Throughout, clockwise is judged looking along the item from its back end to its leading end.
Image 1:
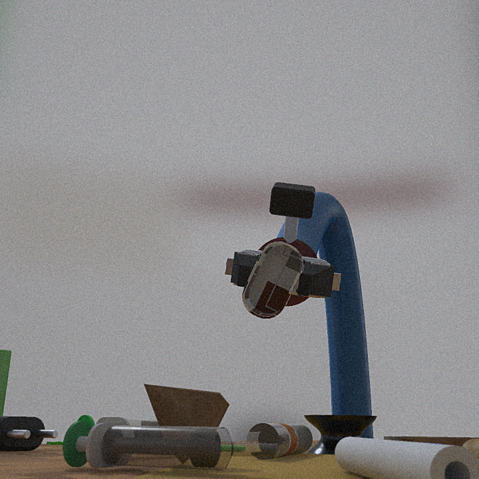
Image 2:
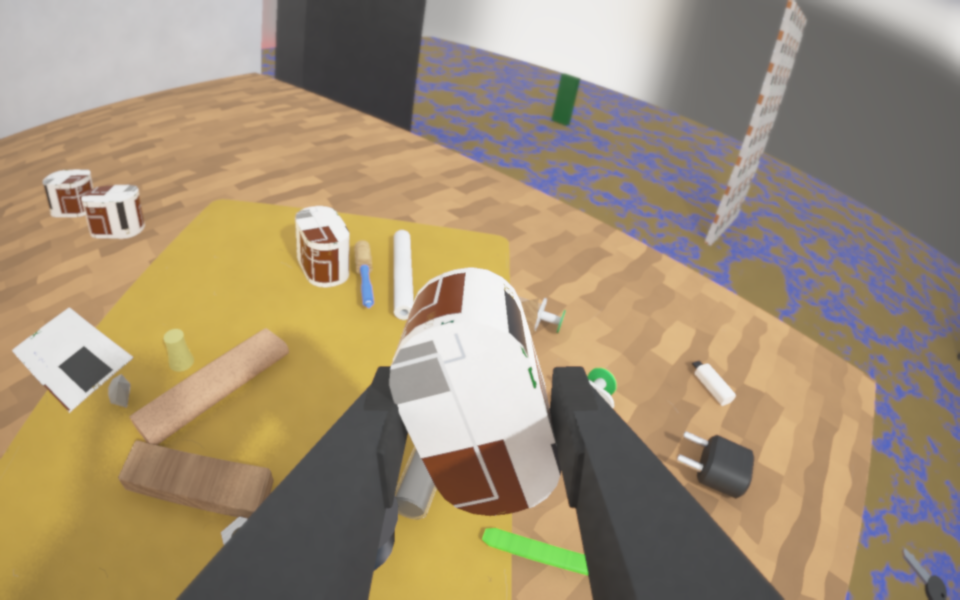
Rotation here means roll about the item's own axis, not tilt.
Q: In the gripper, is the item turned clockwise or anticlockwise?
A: anticlockwise
